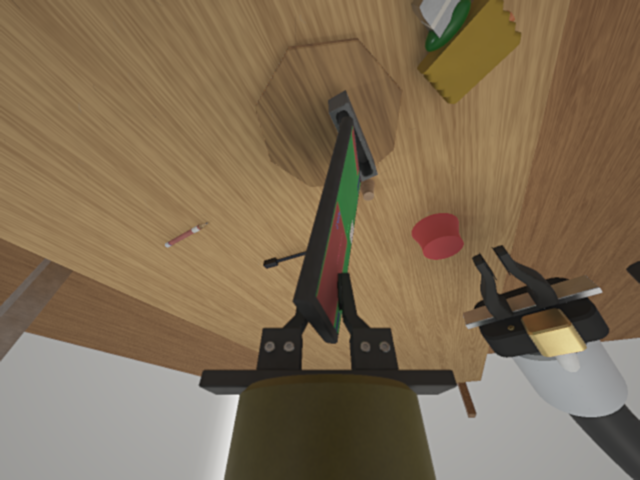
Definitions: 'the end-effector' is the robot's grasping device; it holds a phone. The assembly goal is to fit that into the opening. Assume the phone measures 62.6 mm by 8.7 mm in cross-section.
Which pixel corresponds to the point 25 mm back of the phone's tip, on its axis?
(348, 174)

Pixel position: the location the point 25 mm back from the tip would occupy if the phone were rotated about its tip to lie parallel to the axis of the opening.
(355, 171)

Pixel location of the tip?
(352, 154)

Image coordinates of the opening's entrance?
(356, 147)

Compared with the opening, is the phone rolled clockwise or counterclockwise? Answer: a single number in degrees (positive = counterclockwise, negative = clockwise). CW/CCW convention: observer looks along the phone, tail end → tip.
-15

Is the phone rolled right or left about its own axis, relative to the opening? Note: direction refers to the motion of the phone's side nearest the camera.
Right

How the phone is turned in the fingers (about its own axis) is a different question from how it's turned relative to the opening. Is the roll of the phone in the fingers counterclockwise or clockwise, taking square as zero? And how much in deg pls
13° counterclockwise

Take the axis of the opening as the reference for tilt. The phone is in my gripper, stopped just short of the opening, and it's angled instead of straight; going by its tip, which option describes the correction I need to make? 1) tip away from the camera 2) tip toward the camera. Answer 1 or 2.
1

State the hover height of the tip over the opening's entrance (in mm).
10

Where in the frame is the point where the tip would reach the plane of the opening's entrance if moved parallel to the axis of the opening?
(351, 147)

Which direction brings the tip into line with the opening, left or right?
Right

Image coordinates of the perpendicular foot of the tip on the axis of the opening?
(357, 153)
